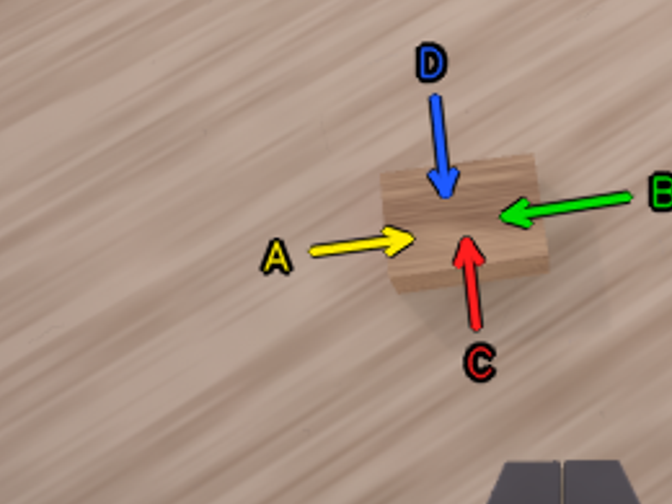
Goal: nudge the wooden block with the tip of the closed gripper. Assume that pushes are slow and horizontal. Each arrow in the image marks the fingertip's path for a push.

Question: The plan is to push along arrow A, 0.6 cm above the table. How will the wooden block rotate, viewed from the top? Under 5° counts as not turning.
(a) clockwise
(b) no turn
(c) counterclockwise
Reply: b
